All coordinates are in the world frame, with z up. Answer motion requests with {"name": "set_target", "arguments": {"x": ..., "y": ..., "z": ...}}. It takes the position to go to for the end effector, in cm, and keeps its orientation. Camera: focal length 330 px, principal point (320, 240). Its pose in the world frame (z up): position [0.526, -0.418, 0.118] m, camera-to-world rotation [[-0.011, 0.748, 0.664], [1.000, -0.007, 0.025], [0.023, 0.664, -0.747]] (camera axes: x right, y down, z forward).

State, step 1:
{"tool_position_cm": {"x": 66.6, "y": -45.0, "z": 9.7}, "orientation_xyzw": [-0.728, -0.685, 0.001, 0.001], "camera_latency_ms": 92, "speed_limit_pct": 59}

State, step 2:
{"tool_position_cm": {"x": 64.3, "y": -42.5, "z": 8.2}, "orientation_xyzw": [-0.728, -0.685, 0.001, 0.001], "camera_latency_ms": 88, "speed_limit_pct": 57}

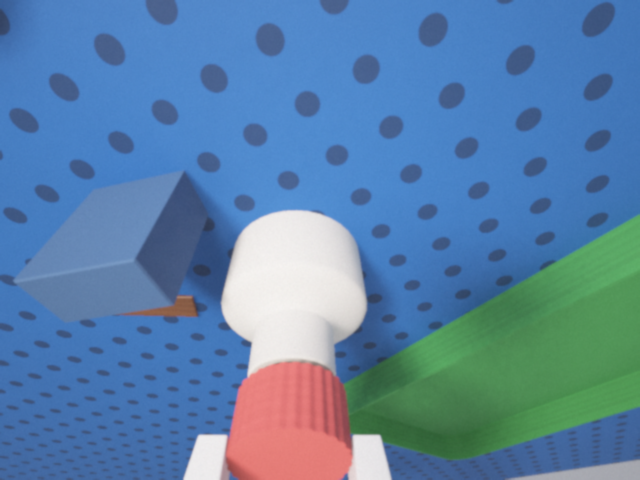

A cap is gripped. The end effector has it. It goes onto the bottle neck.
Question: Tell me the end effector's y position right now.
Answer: -42.5
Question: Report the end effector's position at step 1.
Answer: {"x": 66.6, "y": -45.0, "z": 9.7}
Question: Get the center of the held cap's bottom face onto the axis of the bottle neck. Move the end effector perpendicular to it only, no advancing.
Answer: {"name": "set_target", "arguments": {"x": 64.2, "y": -42.5, "z": 8.2}}
